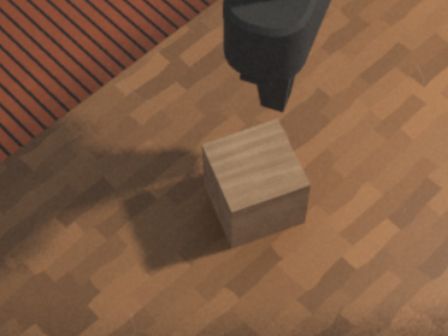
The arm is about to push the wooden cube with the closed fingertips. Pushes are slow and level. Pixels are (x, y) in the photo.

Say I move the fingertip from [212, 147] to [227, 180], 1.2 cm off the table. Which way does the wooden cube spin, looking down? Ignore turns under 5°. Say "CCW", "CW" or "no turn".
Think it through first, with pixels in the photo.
In the photo, it goes mostly down.
The center of mass is at [254, 184]. Projected to the push's height, it's at [254, 196].
The push's line passes left of the center of mass.
Pushing down, left of the center of mass, turns it counterclockwise.
Answer: CCW
